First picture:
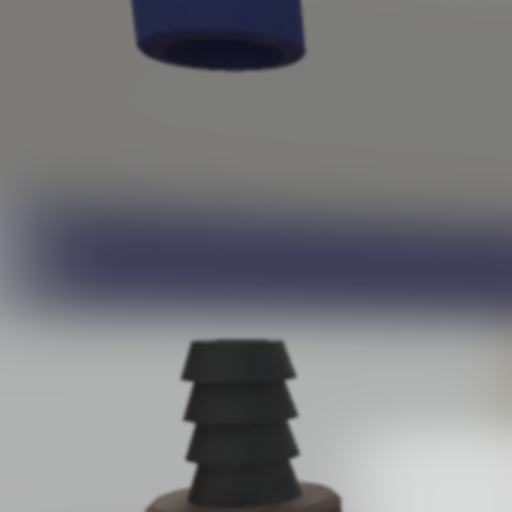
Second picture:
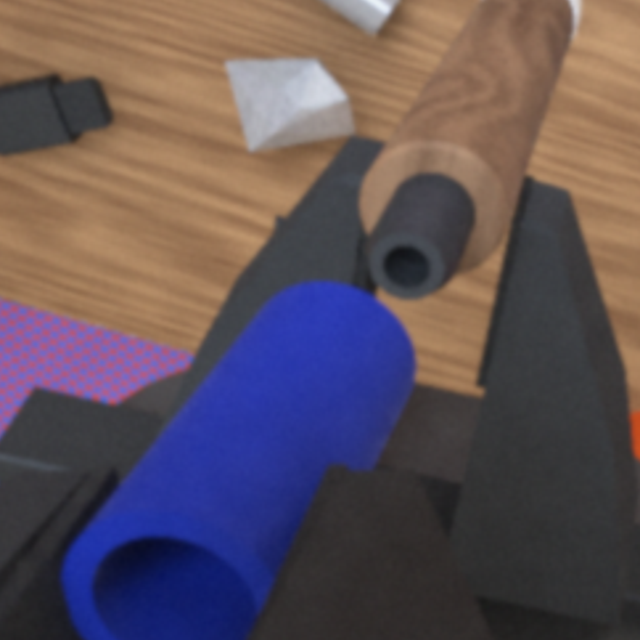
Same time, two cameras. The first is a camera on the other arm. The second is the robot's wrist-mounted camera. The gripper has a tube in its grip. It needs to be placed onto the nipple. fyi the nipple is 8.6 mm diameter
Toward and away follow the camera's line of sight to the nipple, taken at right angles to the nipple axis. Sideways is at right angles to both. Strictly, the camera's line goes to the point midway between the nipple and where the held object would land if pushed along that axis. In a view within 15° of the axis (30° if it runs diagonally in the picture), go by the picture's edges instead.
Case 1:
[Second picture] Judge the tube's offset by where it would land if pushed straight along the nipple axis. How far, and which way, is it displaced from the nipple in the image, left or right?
1.9 mm left
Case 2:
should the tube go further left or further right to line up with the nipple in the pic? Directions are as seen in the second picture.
further right
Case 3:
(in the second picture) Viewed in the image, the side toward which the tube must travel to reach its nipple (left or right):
Right
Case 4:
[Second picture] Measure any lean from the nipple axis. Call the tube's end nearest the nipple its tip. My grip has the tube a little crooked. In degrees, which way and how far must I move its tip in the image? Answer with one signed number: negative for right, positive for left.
3°
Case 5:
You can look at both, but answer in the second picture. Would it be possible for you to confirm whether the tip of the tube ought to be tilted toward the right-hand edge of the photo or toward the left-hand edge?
It ought to be tilted toward the left-hand edge.
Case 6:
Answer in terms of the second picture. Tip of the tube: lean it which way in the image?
Left
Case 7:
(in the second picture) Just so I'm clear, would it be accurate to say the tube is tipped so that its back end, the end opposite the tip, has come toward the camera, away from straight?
No
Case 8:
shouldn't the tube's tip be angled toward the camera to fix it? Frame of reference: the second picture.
no
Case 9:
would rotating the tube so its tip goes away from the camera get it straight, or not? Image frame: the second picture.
yes
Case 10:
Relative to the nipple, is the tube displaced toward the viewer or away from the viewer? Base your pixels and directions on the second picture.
Toward the viewer
